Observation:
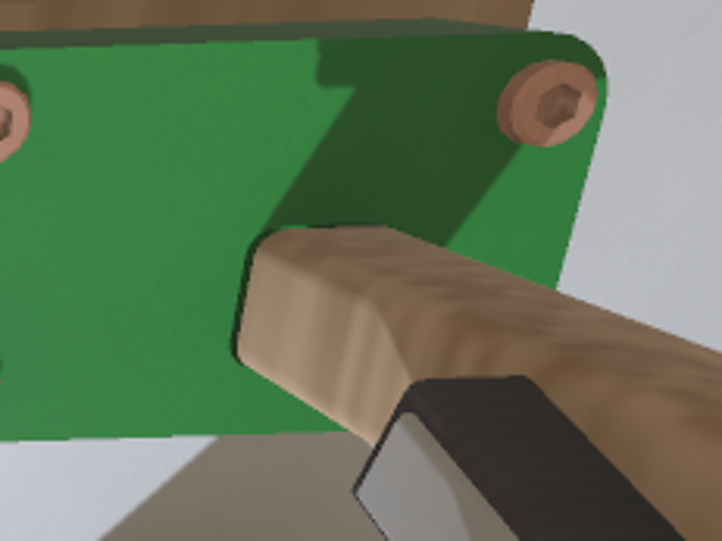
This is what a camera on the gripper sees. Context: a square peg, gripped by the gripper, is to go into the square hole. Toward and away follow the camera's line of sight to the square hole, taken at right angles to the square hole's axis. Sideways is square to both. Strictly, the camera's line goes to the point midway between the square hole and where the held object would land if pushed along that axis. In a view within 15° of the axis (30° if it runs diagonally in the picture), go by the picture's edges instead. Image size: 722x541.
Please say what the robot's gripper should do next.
It's lined up and straight, so slide it straight in.
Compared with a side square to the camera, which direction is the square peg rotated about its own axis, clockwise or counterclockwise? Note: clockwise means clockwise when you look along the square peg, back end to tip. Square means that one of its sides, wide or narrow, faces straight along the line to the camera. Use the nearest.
Counterclockwise
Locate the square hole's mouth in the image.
[311, 297]
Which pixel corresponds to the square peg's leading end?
[313, 296]
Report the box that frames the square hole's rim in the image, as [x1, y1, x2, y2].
[224, 222, 401, 369]
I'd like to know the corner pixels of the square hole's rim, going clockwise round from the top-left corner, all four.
[250, 226], [401, 222], [370, 364], [224, 369]
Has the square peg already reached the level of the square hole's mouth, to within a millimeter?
Yes
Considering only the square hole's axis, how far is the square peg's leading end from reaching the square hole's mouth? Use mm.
0 mm
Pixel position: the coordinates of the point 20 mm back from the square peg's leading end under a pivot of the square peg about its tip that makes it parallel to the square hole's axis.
[477, 375]
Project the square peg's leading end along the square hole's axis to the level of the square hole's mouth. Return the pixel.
[311, 295]
